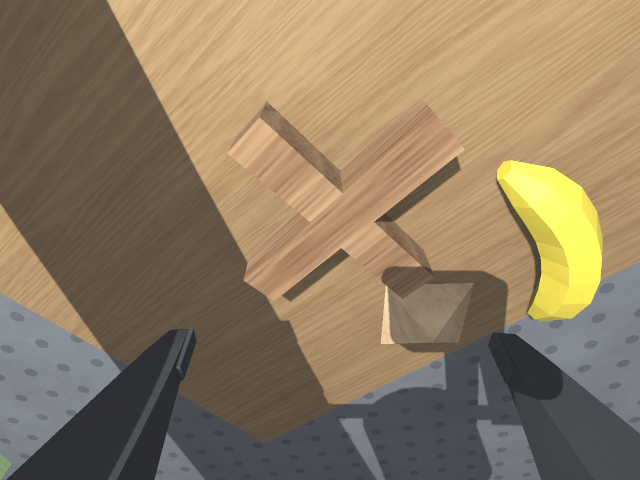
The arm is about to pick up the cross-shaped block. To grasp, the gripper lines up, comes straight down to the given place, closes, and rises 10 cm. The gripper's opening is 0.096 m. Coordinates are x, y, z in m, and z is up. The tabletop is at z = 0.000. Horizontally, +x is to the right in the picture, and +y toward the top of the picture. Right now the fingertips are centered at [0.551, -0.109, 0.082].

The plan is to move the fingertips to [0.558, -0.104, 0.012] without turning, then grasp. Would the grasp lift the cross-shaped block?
Yes.
